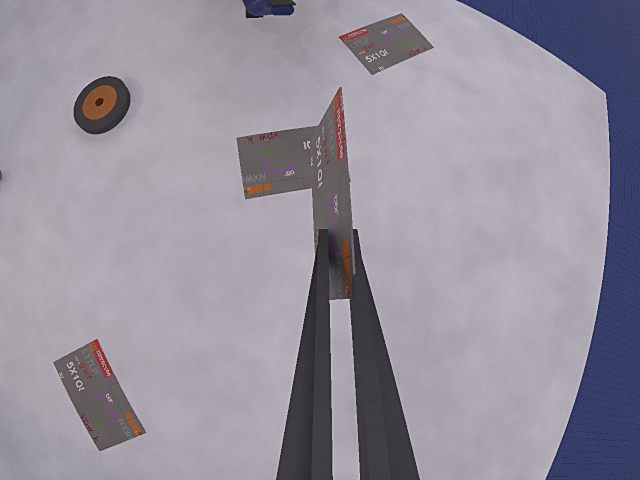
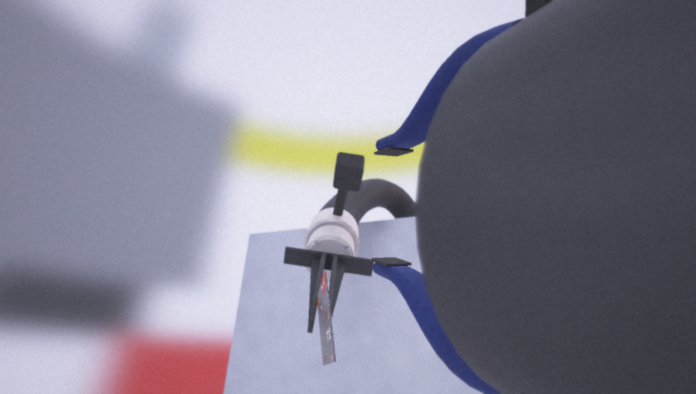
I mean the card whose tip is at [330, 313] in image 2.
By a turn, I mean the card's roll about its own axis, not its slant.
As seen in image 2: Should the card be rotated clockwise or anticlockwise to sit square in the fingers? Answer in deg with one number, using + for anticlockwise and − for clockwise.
-15

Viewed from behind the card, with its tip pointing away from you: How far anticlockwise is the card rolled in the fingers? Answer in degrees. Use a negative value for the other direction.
-15

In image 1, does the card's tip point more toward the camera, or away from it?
away
